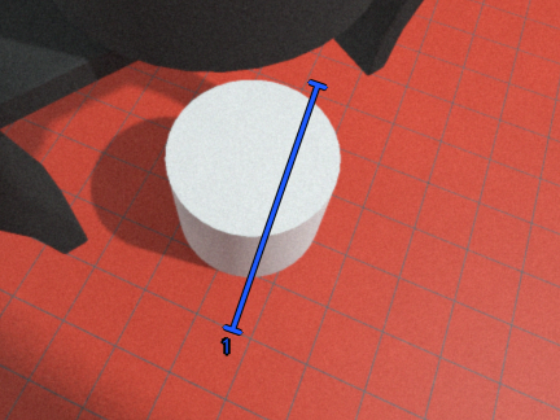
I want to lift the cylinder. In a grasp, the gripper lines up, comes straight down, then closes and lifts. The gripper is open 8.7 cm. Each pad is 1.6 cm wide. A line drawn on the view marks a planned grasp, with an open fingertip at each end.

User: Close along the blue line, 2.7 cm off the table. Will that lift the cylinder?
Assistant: Yes.
